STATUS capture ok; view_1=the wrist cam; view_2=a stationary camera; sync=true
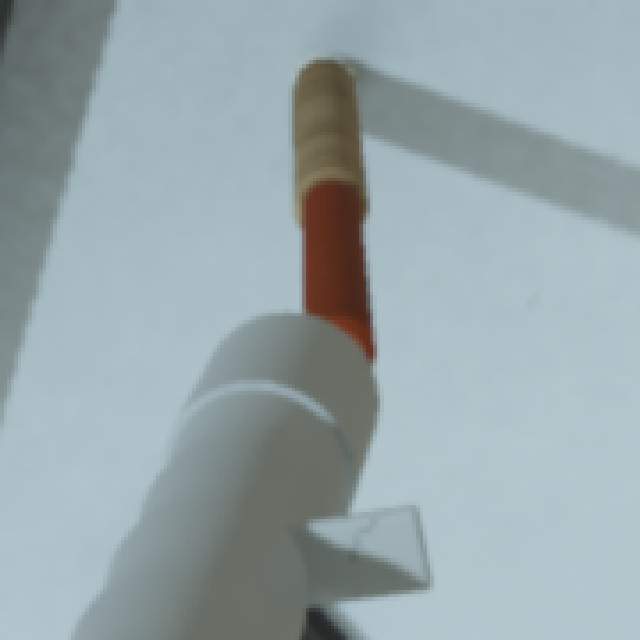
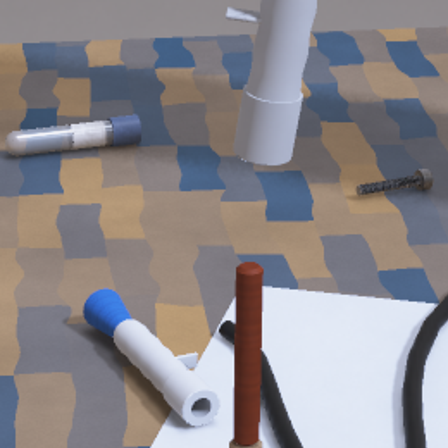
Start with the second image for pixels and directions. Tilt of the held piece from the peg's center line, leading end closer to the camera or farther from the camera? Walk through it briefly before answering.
If it were straight, the held piece would be seen about 70° from end-on
It's seen about 68° from end-on
Its rear end leans 70 - 68 = 2° closer to the camera, so its leading end points farther from the camera
So: Farther

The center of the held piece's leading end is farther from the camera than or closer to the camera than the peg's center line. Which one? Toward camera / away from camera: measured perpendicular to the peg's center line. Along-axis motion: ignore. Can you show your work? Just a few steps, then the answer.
The second image: leading end at (261, 154), peg at (249, 265)
The first image: leading end at (291, 399), peg at (340, 356)
Let g be the gap along the axis, d the offset away from the second image's camera, and s the offset to the right in the second image
s ≈ 2.0 mm
In the second image it looks 22.2 mm out along the axis: 0.92 g + 0.4 d = 22.2
In the first image it looks 2.4 mm out along the axis: 0.33 g + 0.93 d + 0.17 s = 2.4
Solving: g = 27.4 mm, d = -7.5 mm
So: Closer

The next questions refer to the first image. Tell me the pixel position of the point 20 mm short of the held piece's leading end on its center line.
(239, 520)

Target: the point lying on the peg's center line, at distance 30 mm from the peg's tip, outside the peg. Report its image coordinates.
(350, 510)

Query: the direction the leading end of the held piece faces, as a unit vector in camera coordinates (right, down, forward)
[0.15, -0.53, 0.83]

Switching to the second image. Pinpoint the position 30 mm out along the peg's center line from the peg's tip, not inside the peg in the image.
(252, 129)

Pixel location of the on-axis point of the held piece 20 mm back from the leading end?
(278, 59)

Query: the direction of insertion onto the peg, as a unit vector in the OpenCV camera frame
[0.05, 0.89, 0.45]

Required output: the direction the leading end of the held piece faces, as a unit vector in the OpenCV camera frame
[-0.09, 0.86, 0.50]

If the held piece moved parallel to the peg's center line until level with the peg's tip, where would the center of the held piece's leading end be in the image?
(259, 280)

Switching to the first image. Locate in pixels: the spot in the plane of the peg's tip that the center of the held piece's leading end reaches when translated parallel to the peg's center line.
(291, 271)

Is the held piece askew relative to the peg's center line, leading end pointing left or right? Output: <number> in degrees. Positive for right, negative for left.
9
